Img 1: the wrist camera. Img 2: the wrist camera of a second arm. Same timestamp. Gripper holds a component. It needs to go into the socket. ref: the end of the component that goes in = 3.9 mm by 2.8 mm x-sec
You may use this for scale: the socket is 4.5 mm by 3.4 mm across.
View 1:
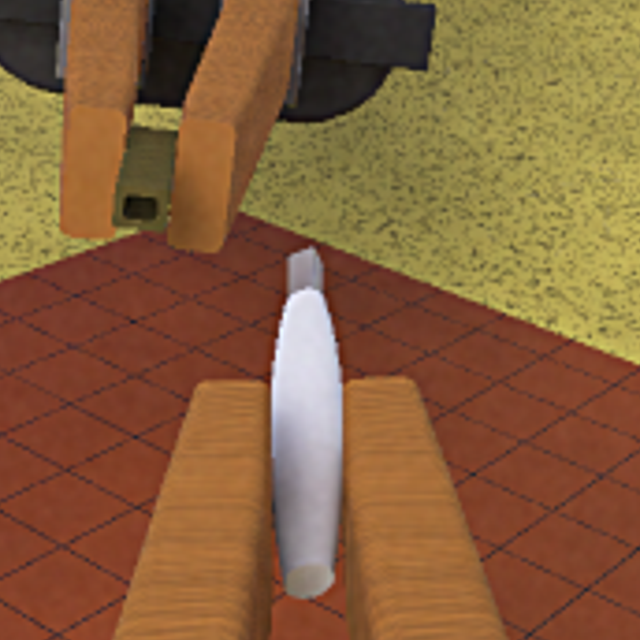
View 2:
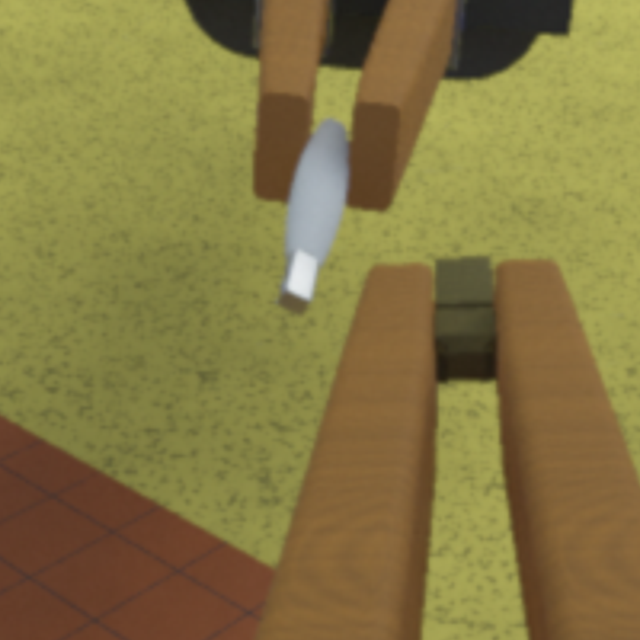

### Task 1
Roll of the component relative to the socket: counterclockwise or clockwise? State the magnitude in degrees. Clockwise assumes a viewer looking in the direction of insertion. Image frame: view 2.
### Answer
counterclockwise, 31°

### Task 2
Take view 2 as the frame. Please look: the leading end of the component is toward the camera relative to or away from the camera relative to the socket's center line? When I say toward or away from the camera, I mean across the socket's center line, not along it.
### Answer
away

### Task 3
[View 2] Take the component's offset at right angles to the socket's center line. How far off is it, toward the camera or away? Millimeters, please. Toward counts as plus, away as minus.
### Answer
-7 mm

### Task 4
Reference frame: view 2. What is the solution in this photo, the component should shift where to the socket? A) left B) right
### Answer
B

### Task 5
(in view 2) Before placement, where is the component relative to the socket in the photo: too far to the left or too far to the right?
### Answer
It's too far to the left.

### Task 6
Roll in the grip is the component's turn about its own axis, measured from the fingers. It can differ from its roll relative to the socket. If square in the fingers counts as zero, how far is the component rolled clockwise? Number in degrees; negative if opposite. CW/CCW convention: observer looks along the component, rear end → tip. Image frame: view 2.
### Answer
-23
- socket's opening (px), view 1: (140, 208)
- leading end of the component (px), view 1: (304, 260)
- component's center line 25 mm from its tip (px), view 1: (305, 347)
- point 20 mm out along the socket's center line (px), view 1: (127, 273)
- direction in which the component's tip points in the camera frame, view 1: [-0.03, -0.40, 0.92]
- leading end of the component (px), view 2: (293, 302)
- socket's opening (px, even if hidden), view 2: (463, 278)
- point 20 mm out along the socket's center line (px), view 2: (462, 221)
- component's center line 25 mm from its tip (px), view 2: (310, 230)
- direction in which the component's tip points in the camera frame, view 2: [0.03, 0.31, -0.95]
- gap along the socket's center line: 2 mm
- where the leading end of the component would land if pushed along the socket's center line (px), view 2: (292, 310)
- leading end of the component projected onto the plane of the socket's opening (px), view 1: (304, 252)

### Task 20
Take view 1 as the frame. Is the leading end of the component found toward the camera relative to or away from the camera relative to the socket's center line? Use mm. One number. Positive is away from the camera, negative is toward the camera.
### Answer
4
